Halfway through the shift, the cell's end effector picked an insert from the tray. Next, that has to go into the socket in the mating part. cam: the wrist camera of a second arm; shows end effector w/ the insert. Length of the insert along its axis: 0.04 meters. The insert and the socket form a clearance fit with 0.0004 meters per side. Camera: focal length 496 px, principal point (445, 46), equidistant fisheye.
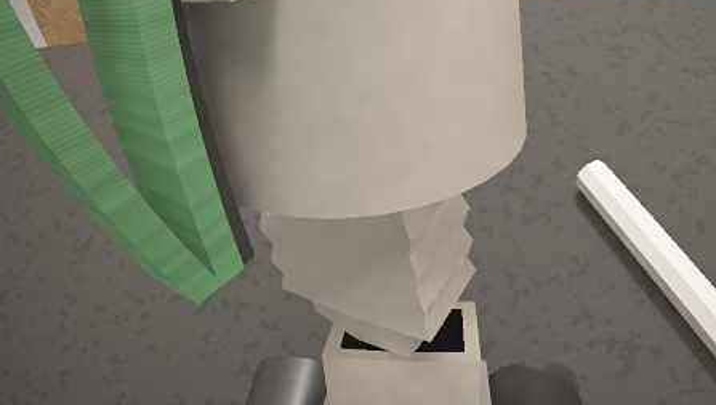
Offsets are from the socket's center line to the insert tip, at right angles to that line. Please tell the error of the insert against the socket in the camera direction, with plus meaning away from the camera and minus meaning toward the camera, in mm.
-2 mm

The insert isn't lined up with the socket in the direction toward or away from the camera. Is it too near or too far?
Too near

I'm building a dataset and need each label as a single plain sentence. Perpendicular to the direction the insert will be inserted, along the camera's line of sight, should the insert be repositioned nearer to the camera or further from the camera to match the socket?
It should be repositioned further from the camera.

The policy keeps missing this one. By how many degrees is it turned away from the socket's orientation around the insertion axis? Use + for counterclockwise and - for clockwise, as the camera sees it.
-26°

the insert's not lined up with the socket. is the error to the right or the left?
to the left

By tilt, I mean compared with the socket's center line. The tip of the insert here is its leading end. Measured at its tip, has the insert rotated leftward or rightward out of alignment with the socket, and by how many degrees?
Rightward, 8°

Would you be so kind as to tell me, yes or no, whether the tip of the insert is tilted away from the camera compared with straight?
Yes
